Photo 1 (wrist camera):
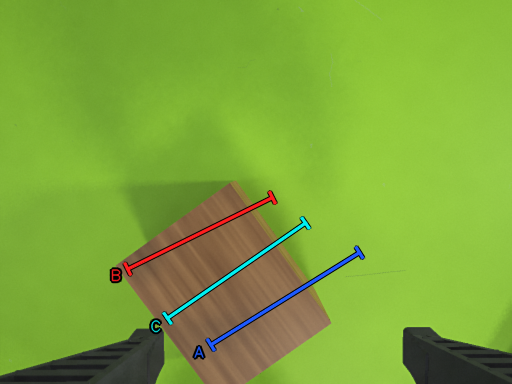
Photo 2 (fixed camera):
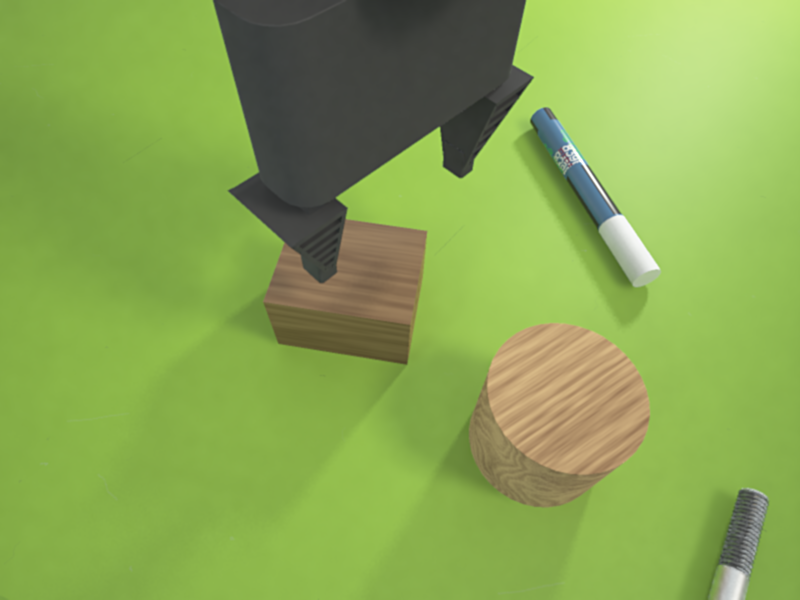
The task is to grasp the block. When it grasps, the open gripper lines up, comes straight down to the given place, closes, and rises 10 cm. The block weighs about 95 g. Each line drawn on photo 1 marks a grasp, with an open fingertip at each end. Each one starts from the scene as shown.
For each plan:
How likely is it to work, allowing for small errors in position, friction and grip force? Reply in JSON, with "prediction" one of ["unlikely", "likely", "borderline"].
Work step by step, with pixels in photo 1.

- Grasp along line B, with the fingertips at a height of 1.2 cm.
Open fingertips: (127, 269) and (272, 197)
Way in: clear.
The fingers overlap it by 3.0 cm from their tips.
Width at the pads: 5.7 cm
Once gripped, the pads press on it about 10° from head-on.
Weight: about 95 g
Center of mass: (228, 278), 2.4 cm horizontally from the middle of where it's gripped
The pads can hold that.
Answer: {"prediction": "likely"}

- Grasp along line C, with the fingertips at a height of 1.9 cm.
Open fingertips: (167, 318) and (305, 223)
Way in: clear.
The fingers overlap it by 2.2 cm from their tips.
Width at the pads: 5.5 cm
Once gripped, the pads press on it head-on.
Weight: about 95 g
Center of mass: (228, 278), 0.1 cm horizontally from the middle of where it's gripped
The pads can hold that.
Answer: {"prediction": "likely"}
